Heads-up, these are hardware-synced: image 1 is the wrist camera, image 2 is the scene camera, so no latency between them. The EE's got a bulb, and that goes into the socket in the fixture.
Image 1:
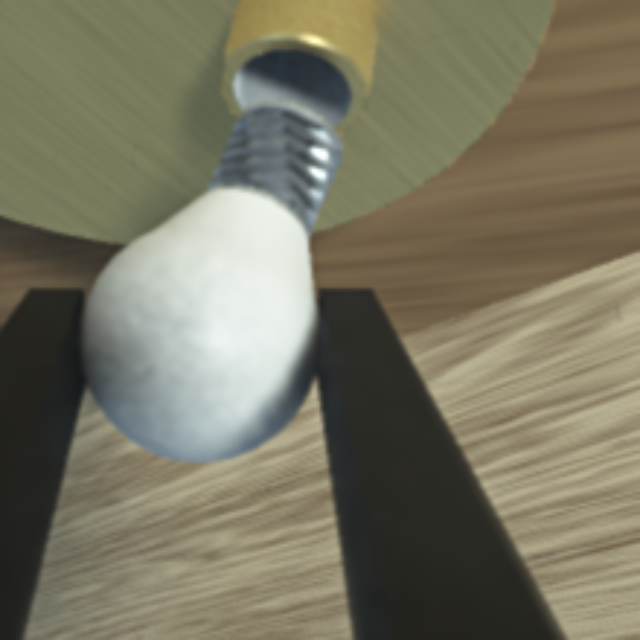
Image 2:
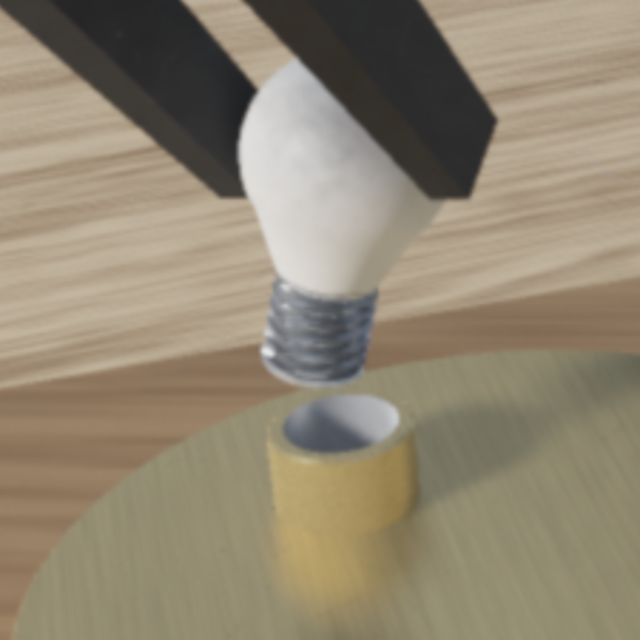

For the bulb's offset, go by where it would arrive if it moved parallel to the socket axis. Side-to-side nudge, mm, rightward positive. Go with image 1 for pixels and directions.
-0.8 mm

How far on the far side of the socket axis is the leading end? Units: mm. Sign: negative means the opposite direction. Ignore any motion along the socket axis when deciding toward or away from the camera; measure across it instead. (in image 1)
-2.7

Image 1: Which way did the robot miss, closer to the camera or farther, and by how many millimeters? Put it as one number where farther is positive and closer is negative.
-2.7 mm

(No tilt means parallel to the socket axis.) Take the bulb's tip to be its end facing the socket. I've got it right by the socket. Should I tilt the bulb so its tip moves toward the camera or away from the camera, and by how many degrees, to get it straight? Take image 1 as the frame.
Tip away from the camera, 9°

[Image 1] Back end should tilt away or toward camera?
toward

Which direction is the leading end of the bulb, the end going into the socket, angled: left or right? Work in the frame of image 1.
right

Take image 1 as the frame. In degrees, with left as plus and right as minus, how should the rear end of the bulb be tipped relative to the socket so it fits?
-11°
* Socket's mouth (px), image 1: (292, 93)
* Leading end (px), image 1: (292, 134)
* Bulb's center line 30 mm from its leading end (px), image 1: (186, 374)
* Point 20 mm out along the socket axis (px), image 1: (266, 230)
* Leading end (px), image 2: (312, 365)
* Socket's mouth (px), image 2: (340, 423)
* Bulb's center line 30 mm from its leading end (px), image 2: (354, 121)
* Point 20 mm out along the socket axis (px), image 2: (323, 266)
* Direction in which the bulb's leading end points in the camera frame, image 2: [-0.19, 0.92, 0.33]
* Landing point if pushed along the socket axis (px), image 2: (320, 432)
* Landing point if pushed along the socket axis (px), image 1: (302, 77)
